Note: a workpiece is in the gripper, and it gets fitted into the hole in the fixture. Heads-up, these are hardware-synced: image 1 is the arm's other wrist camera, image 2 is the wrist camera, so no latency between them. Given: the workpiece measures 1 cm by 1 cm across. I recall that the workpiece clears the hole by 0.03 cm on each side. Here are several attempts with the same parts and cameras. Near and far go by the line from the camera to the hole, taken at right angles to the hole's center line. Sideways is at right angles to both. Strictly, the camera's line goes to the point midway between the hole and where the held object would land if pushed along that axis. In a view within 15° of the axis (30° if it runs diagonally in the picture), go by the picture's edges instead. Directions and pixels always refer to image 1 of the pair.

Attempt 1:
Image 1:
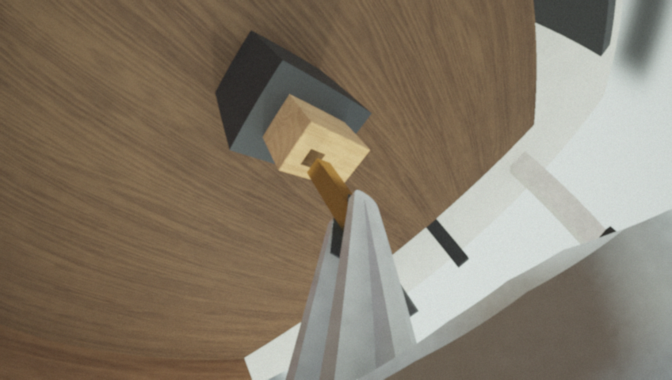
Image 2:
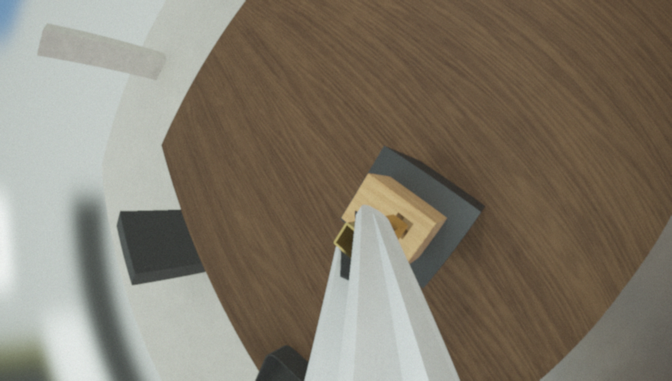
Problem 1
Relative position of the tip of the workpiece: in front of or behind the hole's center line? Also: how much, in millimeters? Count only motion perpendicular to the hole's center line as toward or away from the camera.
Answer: 0.0 mm
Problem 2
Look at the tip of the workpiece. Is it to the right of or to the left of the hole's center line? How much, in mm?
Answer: 0.0 mm
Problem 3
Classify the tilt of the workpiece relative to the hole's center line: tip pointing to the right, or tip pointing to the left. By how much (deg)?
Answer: 0°

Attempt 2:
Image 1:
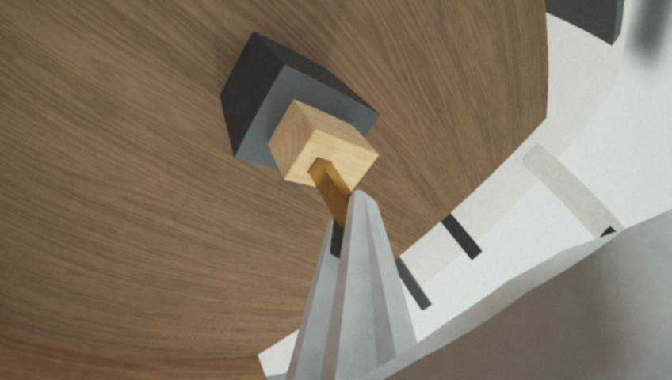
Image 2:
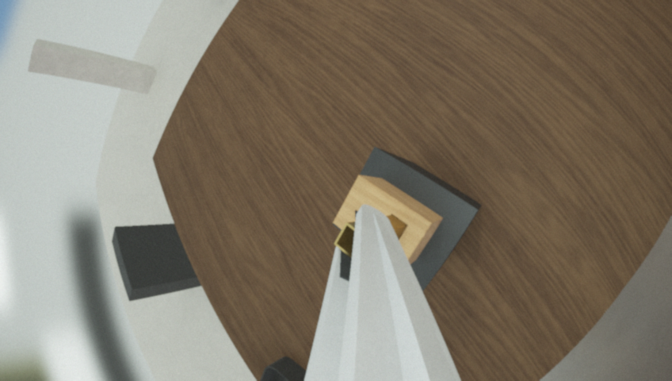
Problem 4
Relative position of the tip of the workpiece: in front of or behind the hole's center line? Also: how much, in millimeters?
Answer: Behind, 0.1 mm
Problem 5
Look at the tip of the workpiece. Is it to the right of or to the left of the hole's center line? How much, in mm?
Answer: Right, 0.1 mm
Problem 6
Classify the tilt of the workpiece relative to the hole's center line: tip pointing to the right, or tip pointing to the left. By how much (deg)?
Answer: 0°

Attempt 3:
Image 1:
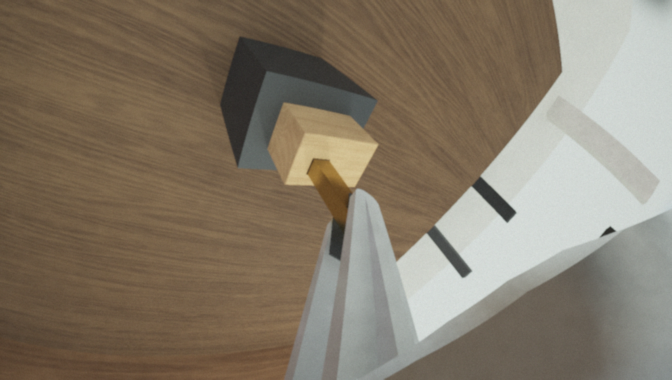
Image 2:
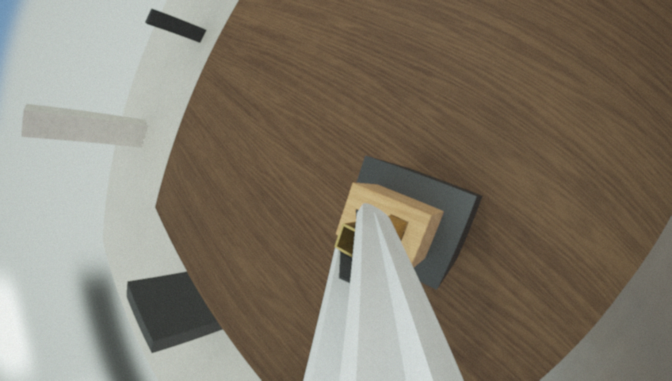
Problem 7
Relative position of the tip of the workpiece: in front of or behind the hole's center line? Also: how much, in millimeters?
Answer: Behind, 0.1 mm
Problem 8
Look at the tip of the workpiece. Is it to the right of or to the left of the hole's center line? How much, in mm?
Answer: Right, 0.1 mm
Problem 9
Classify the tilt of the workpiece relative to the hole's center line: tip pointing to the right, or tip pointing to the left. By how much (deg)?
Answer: 0°

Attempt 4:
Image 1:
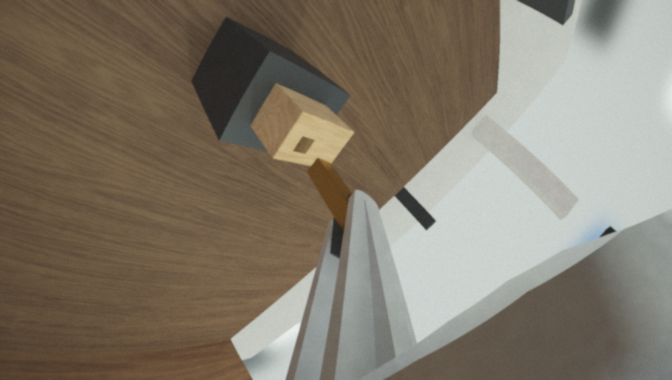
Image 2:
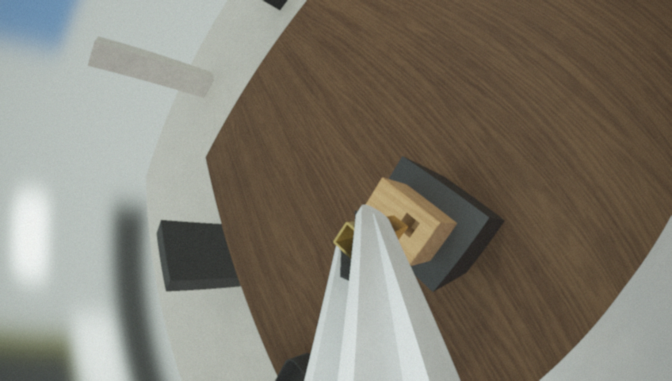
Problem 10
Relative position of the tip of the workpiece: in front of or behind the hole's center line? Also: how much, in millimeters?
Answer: In front, 2.9 mm
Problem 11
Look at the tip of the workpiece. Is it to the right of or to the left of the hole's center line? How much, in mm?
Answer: Left, 1.5 mm
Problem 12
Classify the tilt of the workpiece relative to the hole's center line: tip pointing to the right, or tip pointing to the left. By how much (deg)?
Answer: Right, 5°

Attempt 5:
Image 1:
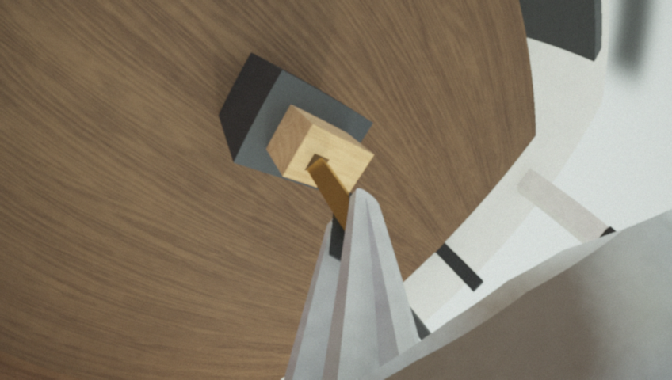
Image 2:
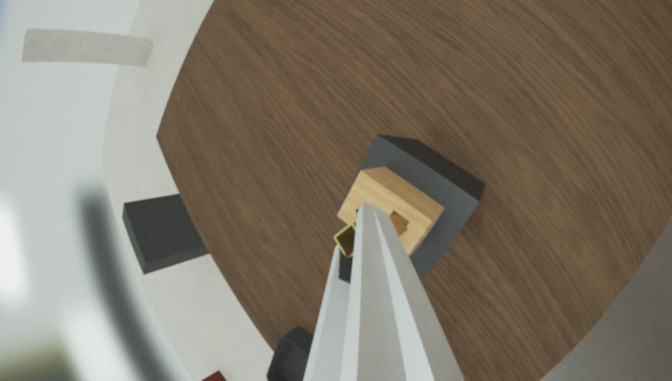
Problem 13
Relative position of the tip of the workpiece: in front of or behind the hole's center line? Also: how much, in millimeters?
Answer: In front, 1.3 mm
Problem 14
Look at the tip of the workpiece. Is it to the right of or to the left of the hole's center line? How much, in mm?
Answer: Left, 0.6 mm
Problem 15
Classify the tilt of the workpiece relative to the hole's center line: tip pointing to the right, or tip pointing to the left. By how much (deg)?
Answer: Right, 5°

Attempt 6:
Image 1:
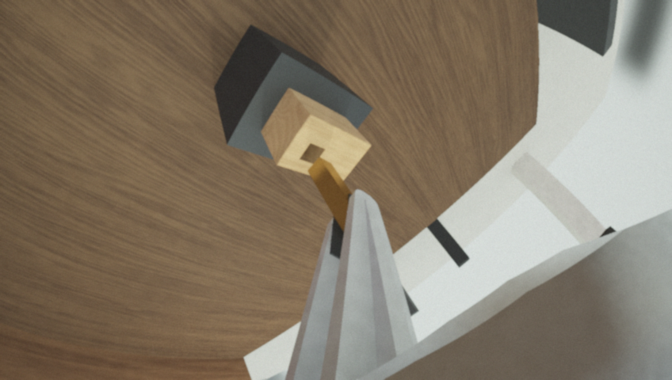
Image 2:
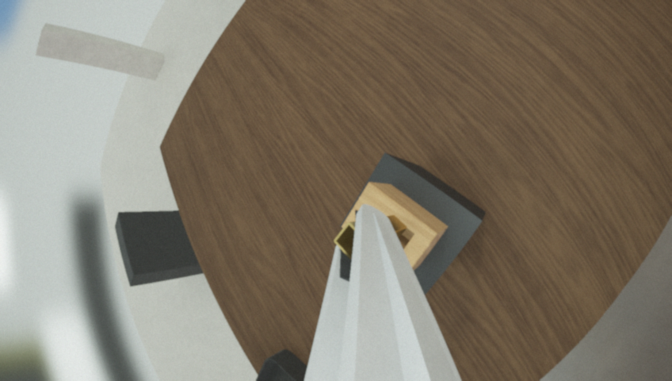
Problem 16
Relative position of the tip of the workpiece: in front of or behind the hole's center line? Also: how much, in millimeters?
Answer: Behind, 5.0 mm
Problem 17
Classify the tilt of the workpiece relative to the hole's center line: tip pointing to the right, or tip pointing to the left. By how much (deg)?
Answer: Right, 1°
